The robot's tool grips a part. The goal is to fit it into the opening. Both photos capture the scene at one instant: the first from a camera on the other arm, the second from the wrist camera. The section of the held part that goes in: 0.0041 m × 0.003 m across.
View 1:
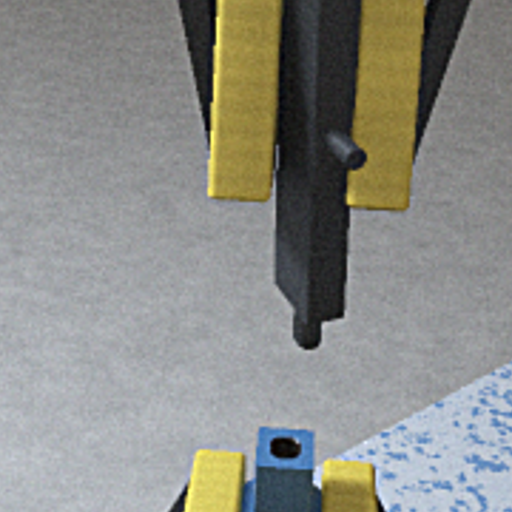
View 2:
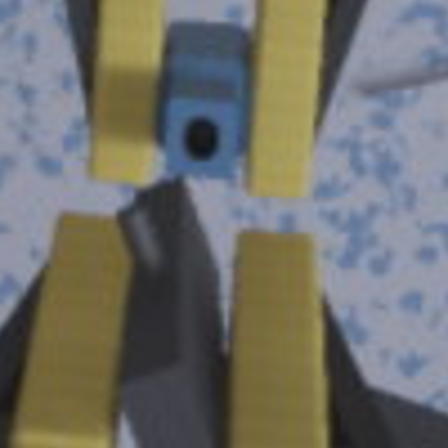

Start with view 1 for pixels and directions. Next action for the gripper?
Tilt the part's tail end 5° further from the camera, pivoting on its tip. Turn it 25° clockwise, as seen from its tail end. Move the part 1.8 mm to the left and 2.2 mm nearer to the camera. Then push it straight in.
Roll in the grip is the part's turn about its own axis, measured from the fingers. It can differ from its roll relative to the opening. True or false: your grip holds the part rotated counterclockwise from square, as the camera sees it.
True
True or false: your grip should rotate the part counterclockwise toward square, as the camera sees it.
False
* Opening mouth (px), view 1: (285, 447)
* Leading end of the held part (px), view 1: (306, 340)
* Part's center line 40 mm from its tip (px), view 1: (318, 34)
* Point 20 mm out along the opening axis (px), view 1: (294, 305)
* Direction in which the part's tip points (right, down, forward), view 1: [-0.01, 0.91, 0.40]
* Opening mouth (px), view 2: (201, 139)
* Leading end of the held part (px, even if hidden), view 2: (177, 213)
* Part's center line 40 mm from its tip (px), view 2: (175, 386)
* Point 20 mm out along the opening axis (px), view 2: (195, 218)
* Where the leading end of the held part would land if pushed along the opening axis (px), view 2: (182, 157)
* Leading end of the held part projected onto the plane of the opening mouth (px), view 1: (300, 438)
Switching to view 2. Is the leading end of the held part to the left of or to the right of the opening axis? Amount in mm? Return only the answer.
Left, 1.8 mm
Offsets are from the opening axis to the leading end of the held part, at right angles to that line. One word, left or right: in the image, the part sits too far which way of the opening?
left
